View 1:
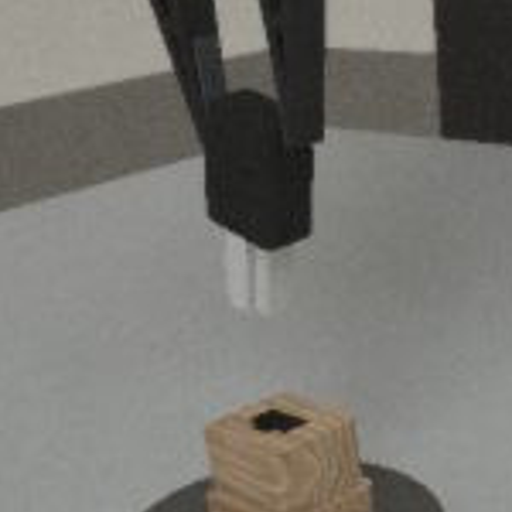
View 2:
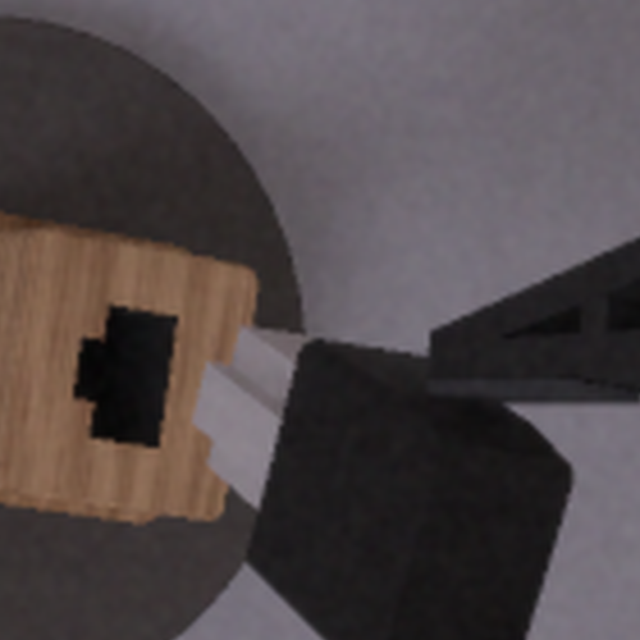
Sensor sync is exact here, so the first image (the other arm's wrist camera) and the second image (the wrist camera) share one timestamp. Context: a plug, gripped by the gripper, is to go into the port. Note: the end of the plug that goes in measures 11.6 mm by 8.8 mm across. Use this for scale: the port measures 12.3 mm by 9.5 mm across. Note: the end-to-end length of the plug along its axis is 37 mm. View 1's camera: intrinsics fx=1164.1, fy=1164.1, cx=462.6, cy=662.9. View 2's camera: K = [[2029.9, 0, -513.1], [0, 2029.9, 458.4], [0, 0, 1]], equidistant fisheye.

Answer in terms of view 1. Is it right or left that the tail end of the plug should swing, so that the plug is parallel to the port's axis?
left
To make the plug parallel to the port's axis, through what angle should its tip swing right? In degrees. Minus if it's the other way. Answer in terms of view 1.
+8
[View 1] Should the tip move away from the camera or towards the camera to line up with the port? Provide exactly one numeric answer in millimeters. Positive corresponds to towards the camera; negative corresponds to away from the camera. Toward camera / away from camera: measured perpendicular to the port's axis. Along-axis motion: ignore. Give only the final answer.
-1.0
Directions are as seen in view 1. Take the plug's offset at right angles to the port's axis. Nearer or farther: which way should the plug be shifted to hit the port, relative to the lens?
Farther
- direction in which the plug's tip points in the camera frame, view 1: [-0.12, 0.69, 0.71]
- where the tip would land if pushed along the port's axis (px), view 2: (126, 383)
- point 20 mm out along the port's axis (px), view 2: (233, 388)
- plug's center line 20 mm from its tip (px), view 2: (367, 485)
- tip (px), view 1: (259, 299)
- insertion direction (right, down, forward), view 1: [0.05, 0.82, 0.58]
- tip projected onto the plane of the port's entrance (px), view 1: (278, 422)
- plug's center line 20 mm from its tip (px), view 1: (258, 201)
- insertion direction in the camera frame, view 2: [-0.11, -0.08, 0.99]
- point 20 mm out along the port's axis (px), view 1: (264, 327)
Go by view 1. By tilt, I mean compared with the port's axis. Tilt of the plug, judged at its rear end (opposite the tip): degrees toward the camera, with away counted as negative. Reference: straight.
13°
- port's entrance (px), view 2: (134, 376)
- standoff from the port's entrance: 26.0 mm
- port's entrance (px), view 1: (278, 420)
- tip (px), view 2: (259, 399)
